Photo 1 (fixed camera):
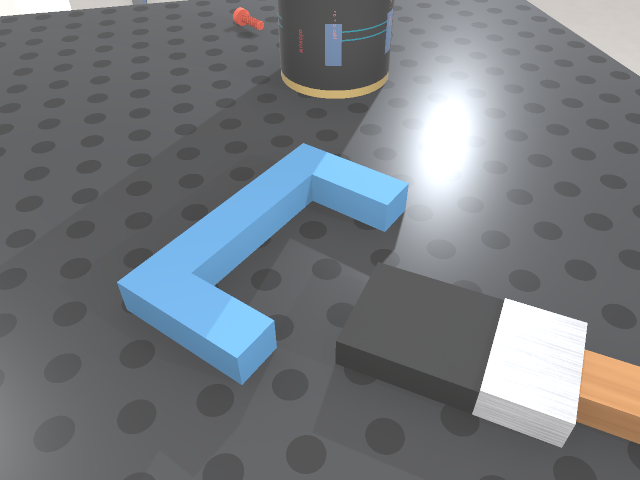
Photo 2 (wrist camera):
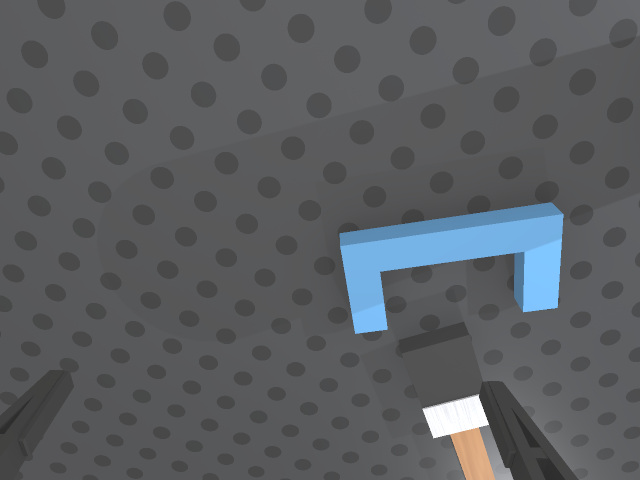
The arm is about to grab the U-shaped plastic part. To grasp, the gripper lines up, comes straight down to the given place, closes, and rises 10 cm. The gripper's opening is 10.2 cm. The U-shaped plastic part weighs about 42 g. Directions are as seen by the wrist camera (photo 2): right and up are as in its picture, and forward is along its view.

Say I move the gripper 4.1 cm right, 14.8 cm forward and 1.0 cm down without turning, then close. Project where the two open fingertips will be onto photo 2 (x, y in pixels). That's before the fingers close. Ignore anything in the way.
(281, 320) and (466, 325)

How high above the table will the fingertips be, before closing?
1.0 cm

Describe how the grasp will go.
It's held firmly, and lifts cleanly.
